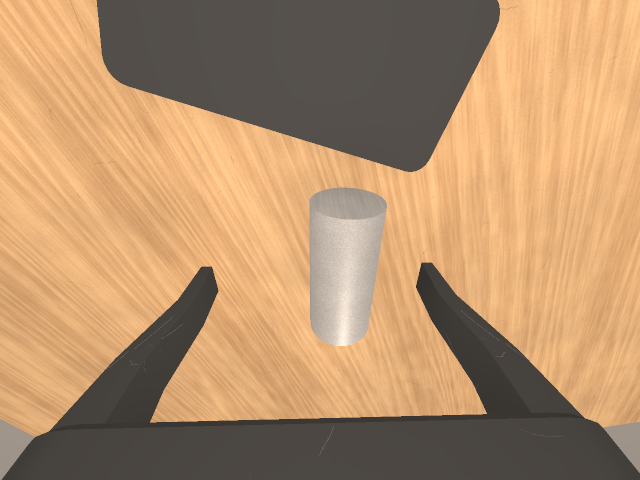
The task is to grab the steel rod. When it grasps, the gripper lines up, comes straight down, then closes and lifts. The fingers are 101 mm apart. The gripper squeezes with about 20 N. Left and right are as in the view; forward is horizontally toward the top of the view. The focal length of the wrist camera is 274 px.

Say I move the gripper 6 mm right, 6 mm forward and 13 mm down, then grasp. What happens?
It's held firmly, and lifts cleanly.

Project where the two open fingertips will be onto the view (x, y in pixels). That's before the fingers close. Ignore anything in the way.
(231, 253) and (423, 250)

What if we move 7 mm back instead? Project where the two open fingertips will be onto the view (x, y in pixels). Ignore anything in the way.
(218, 289) and (415, 285)
